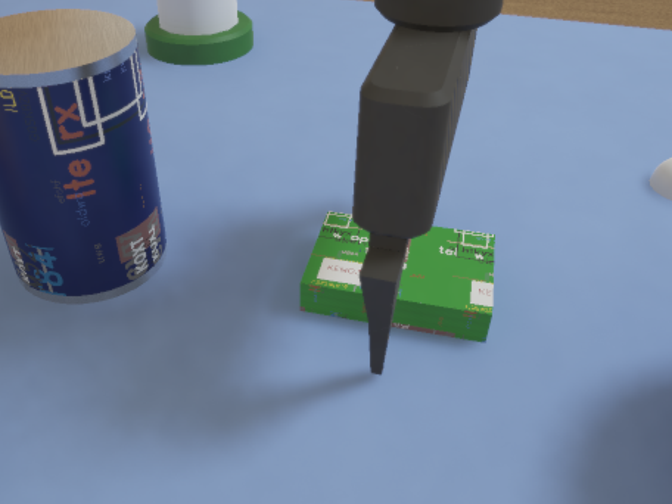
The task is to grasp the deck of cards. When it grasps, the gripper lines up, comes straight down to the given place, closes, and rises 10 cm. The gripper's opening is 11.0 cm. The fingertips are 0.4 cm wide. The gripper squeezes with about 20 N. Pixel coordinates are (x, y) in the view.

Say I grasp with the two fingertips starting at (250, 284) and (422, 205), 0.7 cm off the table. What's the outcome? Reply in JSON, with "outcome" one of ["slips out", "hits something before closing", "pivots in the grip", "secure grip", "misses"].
{"outcome": "slips out"}
